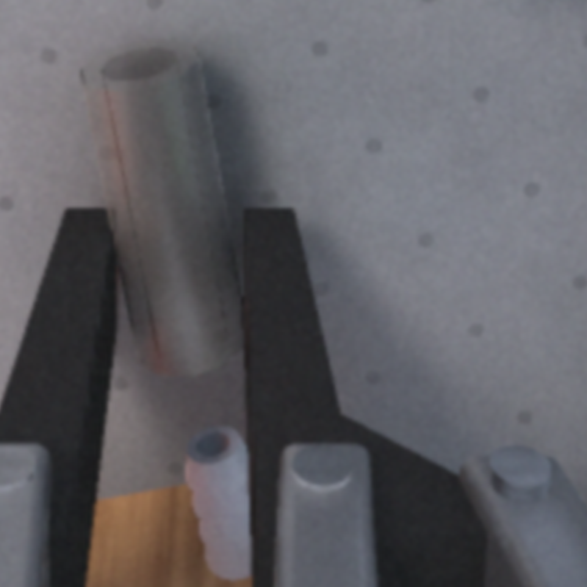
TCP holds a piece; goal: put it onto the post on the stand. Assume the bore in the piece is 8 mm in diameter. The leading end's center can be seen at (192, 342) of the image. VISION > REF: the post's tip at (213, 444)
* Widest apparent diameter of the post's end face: 55 px
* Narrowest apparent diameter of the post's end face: 36 px
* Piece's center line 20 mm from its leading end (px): (161, 178)
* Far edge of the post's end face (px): (209, 427)
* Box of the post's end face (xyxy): [186, 425, 239, 463]
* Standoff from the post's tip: 10 mm
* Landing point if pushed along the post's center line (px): (211, 419)
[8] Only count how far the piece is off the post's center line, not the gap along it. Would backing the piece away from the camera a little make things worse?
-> Yes
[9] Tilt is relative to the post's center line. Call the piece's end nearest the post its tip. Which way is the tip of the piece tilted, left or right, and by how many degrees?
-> Left, 2.9 degrees
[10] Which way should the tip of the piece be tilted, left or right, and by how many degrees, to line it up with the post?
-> Right, 2.9 degrees
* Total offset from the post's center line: 4 mm
